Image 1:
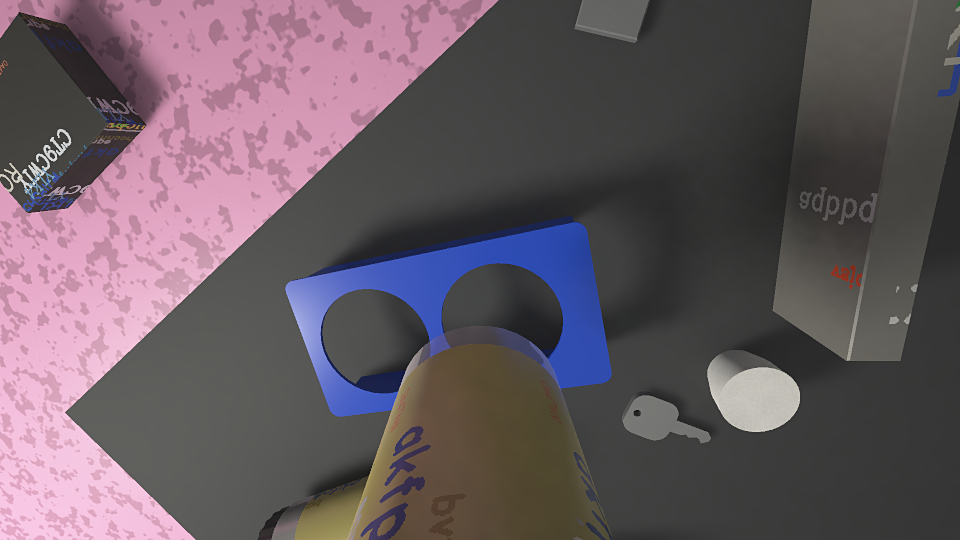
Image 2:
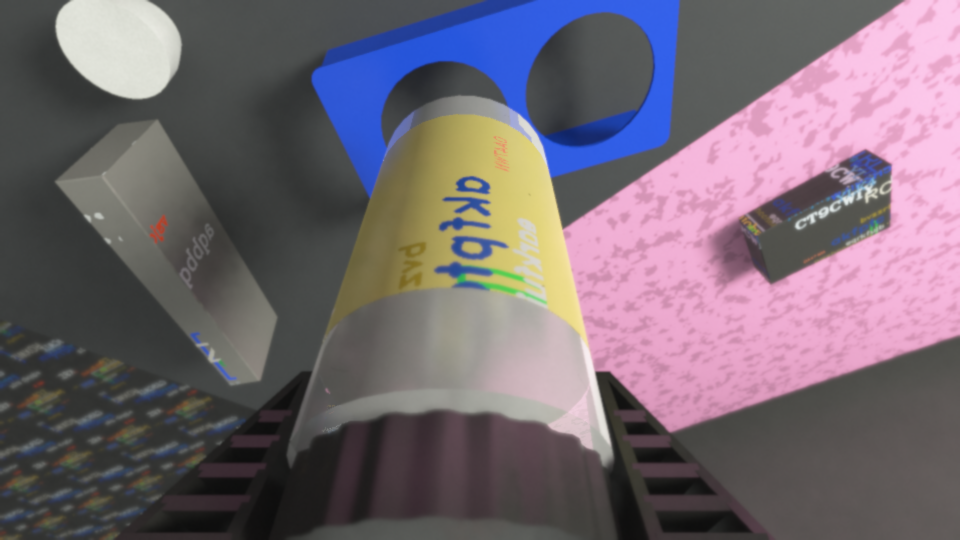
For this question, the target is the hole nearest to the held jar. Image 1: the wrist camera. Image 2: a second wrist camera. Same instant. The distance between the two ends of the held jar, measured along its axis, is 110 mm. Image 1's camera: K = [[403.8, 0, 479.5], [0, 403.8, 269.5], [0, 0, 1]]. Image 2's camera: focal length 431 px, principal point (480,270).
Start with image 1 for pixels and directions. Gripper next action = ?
Tilt the held jar's tail end 8 deg left and 2 deg away from the camera, pivoting on its leading end. Shift the held jar 1.3 mm right and 6.6 mm toward the camera. Then slide it straight in.
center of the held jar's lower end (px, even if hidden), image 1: (480,395)
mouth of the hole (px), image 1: (500,322)
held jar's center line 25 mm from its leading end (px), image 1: (480,447)
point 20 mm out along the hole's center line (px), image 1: (496,342)
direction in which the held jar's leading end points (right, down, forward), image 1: [0.00, -0.27, 0.96]
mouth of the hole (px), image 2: (446,129)
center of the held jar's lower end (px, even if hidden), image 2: (466,173)
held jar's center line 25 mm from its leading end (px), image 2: (464,218)
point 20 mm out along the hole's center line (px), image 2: (451,152)
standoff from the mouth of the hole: 47.0 mm
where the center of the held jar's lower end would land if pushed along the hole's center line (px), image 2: (452,114)
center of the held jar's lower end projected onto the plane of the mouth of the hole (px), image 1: (495,334)
